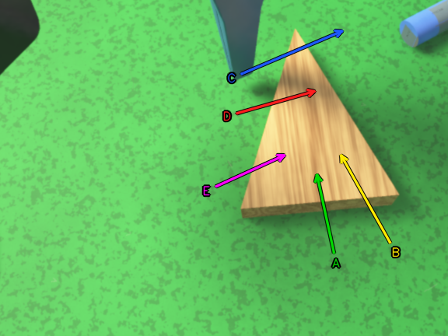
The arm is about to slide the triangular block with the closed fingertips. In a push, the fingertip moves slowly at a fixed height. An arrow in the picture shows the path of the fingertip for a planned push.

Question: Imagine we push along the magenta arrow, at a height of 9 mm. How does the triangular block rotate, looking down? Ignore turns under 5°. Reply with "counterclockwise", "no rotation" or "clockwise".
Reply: counterclockwise
